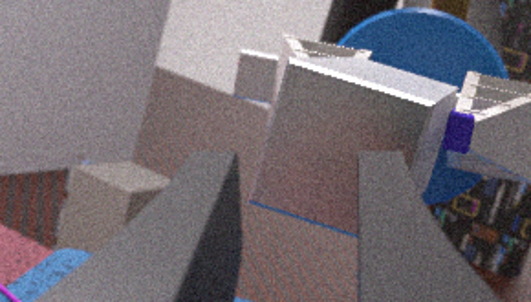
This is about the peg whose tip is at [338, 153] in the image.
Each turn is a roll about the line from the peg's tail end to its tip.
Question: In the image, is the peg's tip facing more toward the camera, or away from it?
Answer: Toward
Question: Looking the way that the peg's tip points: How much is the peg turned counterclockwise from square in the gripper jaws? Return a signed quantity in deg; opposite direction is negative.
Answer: 6
